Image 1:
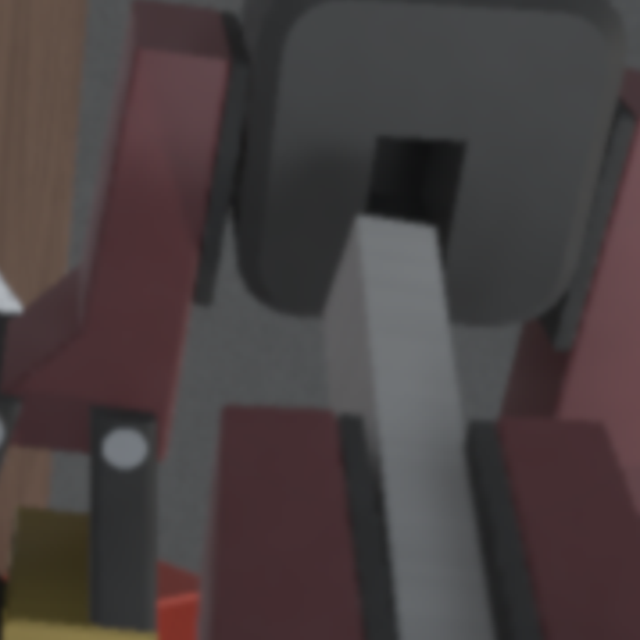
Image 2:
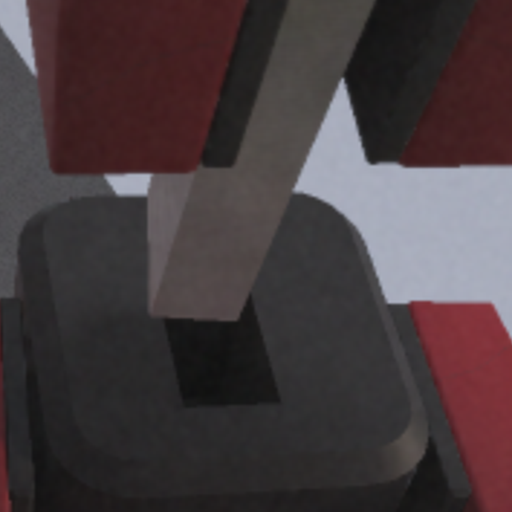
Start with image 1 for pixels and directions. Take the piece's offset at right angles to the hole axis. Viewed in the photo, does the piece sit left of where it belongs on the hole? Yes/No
Yes
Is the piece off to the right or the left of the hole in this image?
The left
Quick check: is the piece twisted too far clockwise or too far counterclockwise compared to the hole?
clockwise
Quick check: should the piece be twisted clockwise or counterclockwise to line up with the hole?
counterclockwise
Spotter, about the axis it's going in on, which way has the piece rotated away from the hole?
Clockwise
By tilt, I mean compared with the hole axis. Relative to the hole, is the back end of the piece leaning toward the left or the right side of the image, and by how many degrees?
Toward the left side, 5 degrees
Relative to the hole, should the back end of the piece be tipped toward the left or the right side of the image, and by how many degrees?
Toward the right side, 5 degrees
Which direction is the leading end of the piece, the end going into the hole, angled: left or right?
right
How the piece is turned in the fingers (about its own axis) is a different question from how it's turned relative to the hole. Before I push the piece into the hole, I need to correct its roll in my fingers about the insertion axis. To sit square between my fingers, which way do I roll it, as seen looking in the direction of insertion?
Counterclockwise
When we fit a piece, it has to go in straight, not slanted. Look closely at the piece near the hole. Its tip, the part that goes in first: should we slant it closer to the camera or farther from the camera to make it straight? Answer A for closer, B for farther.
B
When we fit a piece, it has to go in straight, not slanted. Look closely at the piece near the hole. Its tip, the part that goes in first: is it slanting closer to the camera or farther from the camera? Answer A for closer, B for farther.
A
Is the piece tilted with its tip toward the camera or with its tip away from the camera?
It's tilted 11° with its tip toward the camera.
